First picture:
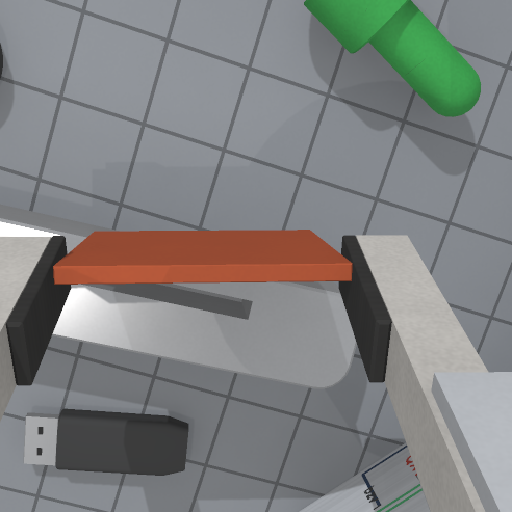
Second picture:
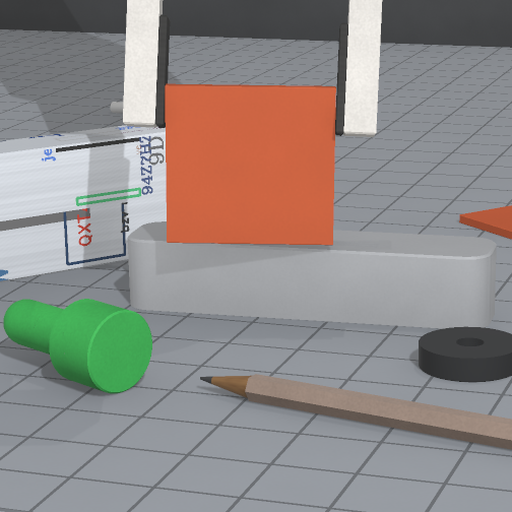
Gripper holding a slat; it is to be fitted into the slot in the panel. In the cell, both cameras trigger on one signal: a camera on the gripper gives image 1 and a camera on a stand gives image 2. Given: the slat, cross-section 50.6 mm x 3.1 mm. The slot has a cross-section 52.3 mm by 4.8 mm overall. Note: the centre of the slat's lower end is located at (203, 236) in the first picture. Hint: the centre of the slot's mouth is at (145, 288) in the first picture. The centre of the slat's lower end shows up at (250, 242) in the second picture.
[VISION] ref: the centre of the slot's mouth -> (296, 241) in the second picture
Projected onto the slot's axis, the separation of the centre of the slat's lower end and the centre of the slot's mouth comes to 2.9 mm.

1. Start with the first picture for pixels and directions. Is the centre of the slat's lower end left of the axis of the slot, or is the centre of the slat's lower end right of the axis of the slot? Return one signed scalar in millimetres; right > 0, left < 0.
14.0
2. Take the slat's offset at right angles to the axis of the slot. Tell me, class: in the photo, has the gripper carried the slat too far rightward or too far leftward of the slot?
It has carried it too far rightward.
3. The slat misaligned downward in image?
No
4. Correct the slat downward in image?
Yes
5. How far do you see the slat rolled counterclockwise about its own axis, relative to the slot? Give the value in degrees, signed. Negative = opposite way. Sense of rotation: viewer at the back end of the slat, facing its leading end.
13
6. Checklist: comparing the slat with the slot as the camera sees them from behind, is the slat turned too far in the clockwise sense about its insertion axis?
No
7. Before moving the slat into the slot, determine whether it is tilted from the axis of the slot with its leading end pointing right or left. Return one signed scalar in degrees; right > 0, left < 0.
1
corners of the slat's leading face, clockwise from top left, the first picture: (94, 231), (309, 229), (309, 242), (95, 244)
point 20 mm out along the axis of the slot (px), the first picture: (141, 307)
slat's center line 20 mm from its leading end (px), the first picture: (203, 249)
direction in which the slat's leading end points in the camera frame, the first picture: [-0.06, -0.20, 0.98]
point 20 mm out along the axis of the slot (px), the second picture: (295, 178)
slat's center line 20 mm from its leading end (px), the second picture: (250, 178)
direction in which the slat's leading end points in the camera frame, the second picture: [-0.01, 0.95, 0.33]
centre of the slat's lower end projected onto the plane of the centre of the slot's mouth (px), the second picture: (250, 252)
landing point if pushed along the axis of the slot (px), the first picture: (202, 235)
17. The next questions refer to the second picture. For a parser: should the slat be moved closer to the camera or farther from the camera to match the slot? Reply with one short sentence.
It should be moved farther from the camera.
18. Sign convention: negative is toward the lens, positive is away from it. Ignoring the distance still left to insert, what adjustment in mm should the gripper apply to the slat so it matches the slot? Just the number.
12.4
